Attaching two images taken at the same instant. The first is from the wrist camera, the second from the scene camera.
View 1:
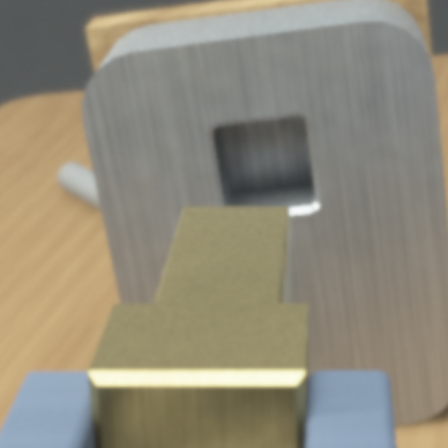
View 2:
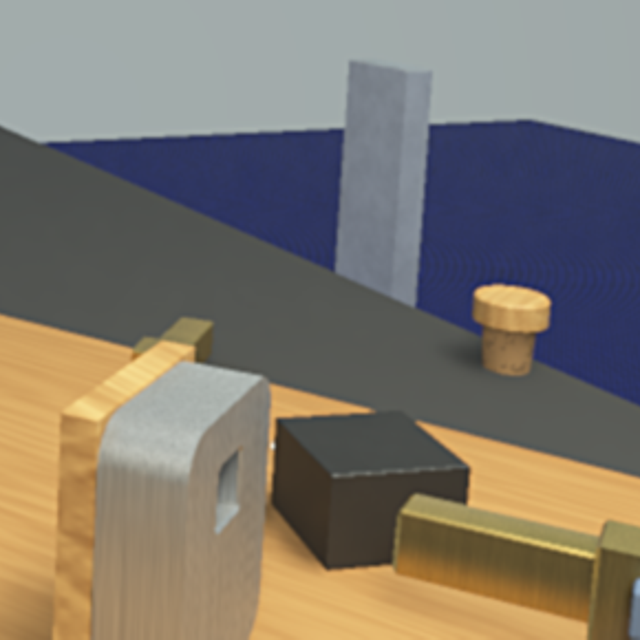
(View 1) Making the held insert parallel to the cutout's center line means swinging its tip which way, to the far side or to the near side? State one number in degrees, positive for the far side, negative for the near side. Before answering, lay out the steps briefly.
If it were straight, the held insert would be seen about 21° from end-on
It's seen about 21° from end-on
Its rear end leans 21 - 21 = 0°
Final answer: 0
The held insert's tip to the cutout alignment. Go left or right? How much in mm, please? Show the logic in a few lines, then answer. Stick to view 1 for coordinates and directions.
Tip at x=237, y=255, cutout at x=264, y=168
Gap along the axis ≈ 44.2 mm
Pushed straight in, it lands at x=253, y=166
Its miss has a component of 11.3 px left
Scale that way ≈ 5.71 px/mm
Offset = 11.3 / 5.71 = 2.0 mm
Final answer: right, 2.0 mm
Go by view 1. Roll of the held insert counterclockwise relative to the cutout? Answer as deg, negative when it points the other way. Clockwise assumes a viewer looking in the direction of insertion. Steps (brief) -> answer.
Across its tip, its midline runs from x=191, y=255 to x=284, y=255
Matched to the cutout, that would run from x=191, y=260 to x=284, y=249
So it's rolled about 7° clockwise
Final answer: -7
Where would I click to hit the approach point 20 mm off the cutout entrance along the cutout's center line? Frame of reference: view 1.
x=259, y=204
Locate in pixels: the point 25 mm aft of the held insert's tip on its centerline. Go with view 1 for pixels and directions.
x=226, y=323
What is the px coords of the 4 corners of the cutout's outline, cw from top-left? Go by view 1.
x=210, y=128, x=304, y=116, x=316, y=206, x=225, y=218
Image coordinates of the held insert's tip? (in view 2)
x=401, y=532
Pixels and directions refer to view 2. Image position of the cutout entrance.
x=229, y=489
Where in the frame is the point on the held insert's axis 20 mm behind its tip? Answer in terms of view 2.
x=488, y=553
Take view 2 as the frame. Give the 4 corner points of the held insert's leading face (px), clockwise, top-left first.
x=410, y=496, x=404, y=551, x=392, y=568, x=398, y=512
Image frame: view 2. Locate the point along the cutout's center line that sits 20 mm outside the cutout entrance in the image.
x=305, y=507
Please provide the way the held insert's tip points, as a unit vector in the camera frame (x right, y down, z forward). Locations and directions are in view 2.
[-0.89, -0.10, 0.45]
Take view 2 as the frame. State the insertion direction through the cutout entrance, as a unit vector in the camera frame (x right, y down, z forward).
[-0.89, -0.10, 0.45]
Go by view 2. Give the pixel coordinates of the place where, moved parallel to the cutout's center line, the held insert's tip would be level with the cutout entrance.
x=227, y=490
